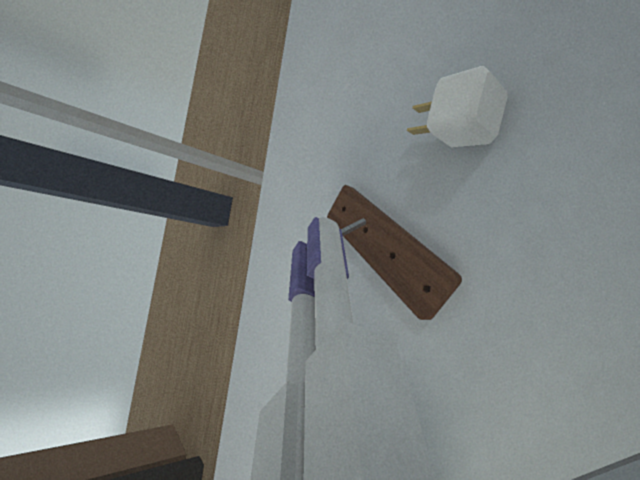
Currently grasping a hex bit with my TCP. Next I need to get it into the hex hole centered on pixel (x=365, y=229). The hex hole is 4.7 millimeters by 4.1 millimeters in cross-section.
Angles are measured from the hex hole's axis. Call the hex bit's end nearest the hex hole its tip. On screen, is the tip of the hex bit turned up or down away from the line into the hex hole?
up
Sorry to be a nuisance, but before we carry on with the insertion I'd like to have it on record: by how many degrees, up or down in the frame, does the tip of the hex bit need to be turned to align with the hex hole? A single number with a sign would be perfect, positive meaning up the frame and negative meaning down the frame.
-31°
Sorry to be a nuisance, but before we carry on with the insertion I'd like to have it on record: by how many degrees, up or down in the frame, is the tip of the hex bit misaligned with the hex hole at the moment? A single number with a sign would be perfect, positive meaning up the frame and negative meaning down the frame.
+31°
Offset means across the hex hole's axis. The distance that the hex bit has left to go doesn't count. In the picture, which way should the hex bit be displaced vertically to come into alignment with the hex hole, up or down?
Down
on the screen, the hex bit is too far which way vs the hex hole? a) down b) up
b
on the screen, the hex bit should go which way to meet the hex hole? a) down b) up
a
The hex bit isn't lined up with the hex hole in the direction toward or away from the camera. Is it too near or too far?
Too near
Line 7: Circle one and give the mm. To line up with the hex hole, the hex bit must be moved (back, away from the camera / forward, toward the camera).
Back, away from the camera, 12.3 mm
